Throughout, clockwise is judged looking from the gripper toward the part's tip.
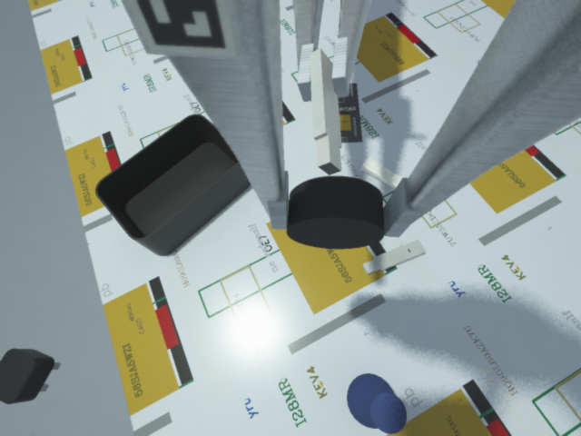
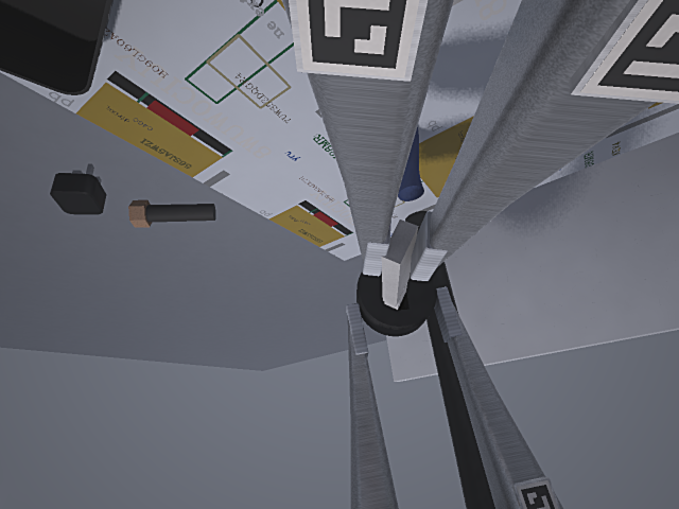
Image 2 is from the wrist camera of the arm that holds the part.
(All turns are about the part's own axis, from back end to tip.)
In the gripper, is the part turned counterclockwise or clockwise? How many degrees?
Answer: Clockwise, 20°
